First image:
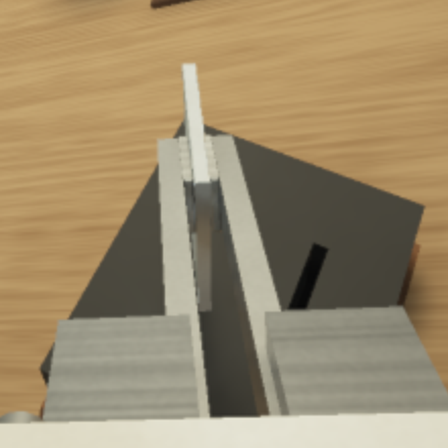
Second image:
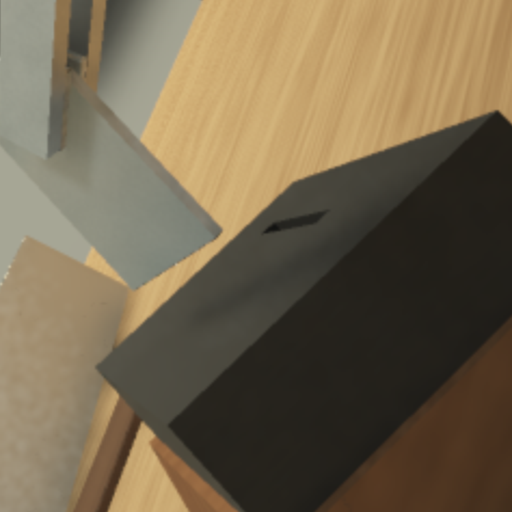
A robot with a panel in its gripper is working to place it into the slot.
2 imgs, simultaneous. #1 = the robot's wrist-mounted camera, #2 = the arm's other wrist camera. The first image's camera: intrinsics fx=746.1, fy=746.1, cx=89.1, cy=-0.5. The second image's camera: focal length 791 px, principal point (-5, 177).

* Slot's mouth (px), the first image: (301, 296)
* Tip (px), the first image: (199, 252)
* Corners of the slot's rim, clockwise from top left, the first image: (313, 242), (328, 248), (288, 357), (271, 349)
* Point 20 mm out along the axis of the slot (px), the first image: (310, 246)
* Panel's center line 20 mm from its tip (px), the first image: (197, 197)
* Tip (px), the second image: (175, 263)
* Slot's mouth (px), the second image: (292, 223)
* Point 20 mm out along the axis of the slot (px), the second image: (208, 134)
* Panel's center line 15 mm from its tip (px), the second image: (110, 193)
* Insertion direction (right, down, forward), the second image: [0.67, 0.74, -0.10]
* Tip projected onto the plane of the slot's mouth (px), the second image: (214, 304)
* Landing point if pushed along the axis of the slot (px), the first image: (199, 273)

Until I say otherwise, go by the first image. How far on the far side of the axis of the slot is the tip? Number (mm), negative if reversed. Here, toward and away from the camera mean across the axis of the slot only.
1.6

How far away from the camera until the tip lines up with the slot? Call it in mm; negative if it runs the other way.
-1.6

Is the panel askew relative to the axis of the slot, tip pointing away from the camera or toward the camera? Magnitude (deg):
0 degrees

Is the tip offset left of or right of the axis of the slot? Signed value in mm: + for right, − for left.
-20.3

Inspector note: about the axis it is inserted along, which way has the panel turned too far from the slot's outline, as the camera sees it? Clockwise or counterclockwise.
counterclockwise

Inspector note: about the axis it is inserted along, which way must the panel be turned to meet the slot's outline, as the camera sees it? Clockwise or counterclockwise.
clockwise

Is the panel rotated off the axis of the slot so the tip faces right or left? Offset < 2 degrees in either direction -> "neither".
neither

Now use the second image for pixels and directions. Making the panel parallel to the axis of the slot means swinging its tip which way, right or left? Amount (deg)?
0 degrees

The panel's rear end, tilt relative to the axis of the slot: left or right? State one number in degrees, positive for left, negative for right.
0
